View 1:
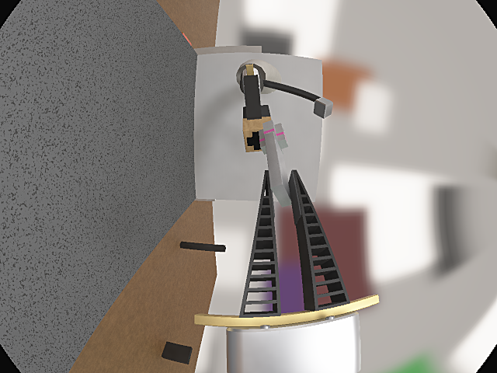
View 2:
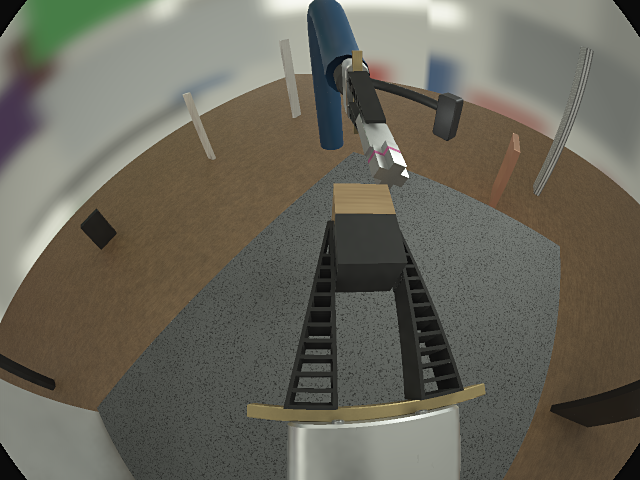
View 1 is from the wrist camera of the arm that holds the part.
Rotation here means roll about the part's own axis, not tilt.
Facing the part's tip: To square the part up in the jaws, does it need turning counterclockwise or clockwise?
counterclockwise
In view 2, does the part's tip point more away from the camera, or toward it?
toward
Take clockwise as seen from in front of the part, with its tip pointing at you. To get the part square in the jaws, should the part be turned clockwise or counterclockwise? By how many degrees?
counterclockwise, 24.0 deg
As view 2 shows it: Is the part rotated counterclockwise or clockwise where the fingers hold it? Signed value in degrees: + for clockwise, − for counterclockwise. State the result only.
24.0
